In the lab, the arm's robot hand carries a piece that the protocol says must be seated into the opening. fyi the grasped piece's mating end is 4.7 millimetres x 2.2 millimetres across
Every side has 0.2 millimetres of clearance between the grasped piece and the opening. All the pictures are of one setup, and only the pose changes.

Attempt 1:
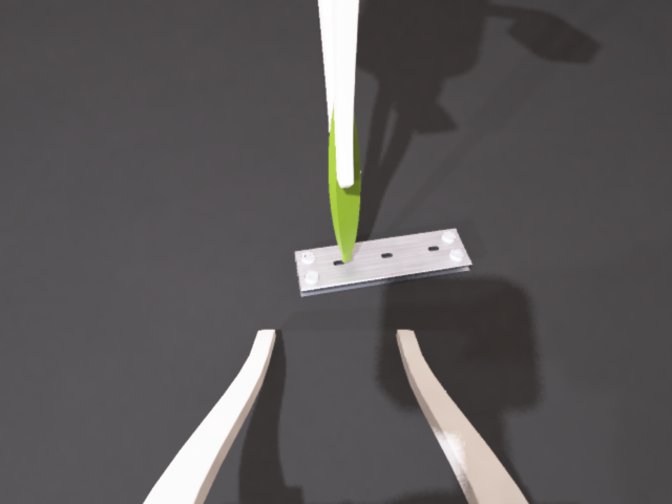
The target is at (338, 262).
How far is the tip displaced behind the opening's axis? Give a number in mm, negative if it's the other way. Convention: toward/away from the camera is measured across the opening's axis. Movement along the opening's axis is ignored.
-1
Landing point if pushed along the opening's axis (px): (346, 264)

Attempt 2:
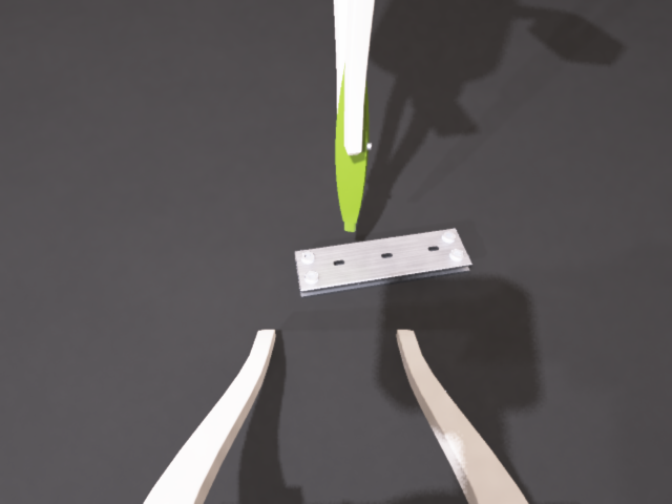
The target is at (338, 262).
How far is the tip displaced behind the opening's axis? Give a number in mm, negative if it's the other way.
7
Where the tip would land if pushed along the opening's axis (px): (348, 250)

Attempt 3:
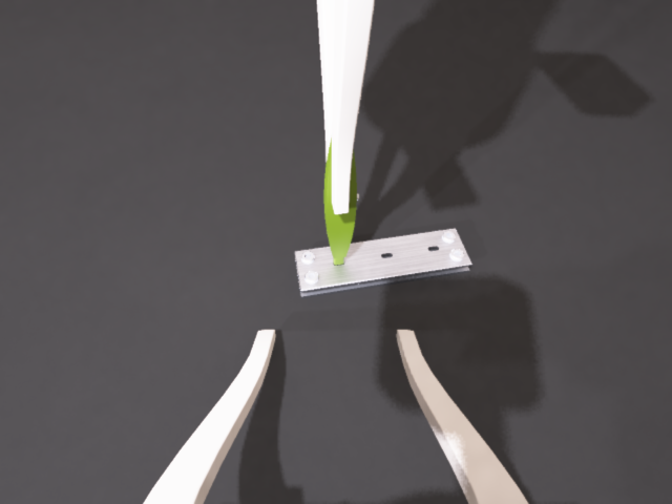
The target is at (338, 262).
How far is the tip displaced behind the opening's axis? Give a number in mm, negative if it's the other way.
0
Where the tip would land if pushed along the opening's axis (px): (338, 262)

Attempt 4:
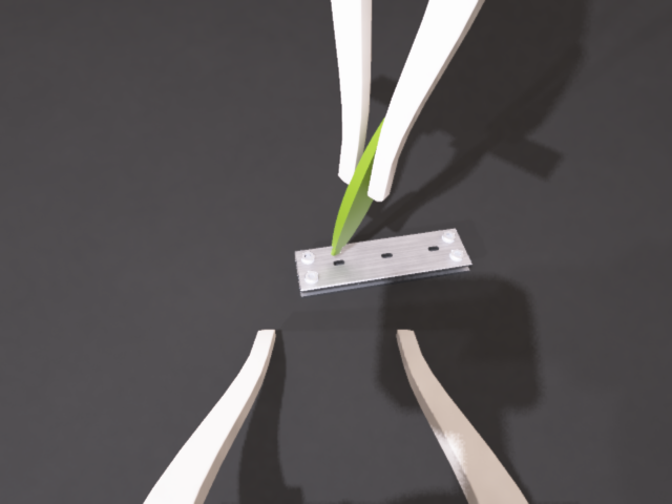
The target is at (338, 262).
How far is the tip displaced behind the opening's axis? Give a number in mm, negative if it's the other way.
2
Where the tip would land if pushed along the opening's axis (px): (335, 258)

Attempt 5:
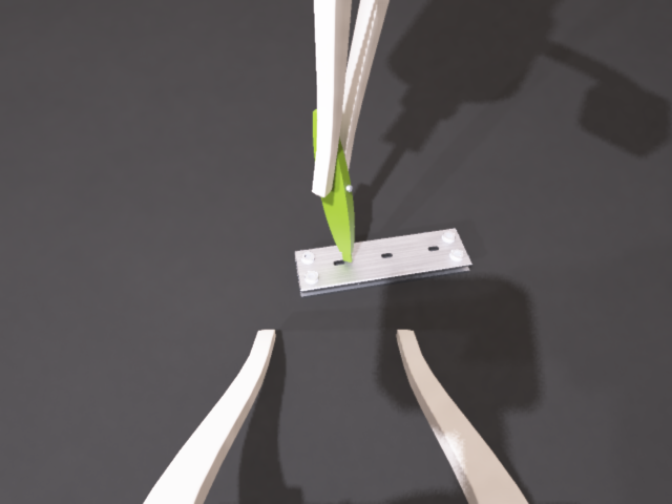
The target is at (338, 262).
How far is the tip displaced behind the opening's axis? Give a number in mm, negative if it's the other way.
1
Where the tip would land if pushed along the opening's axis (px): (347, 261)

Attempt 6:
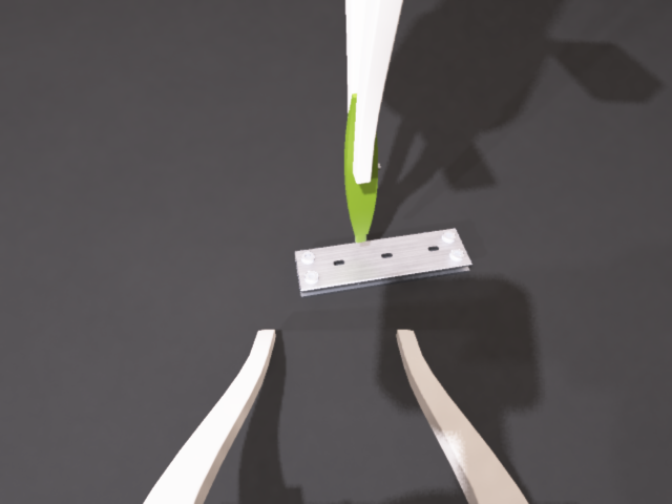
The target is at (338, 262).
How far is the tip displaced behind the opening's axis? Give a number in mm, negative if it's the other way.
6
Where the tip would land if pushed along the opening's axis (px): (359, 253)

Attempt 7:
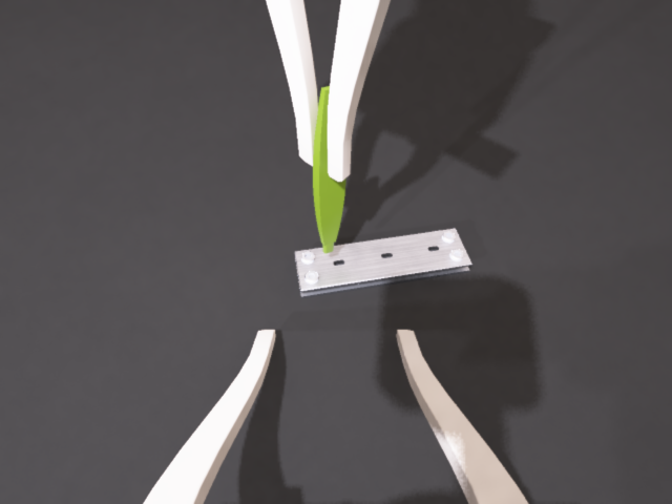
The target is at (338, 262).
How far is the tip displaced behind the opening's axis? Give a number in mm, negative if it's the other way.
0
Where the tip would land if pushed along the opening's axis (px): (328, 263)

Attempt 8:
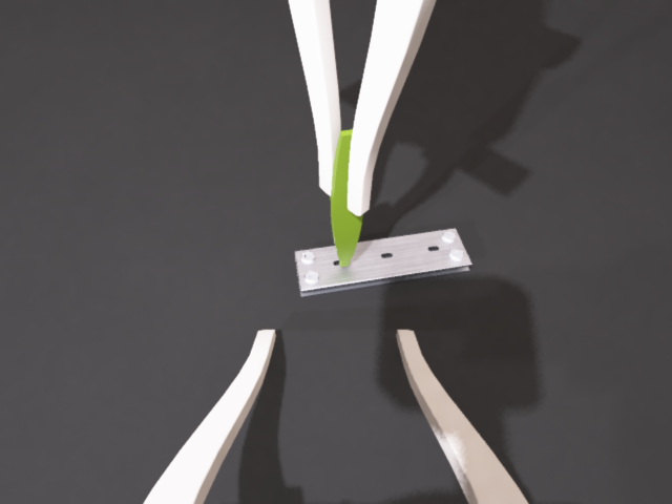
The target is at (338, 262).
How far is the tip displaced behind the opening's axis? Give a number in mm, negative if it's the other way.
-2
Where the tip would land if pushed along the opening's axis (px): (344, 267)
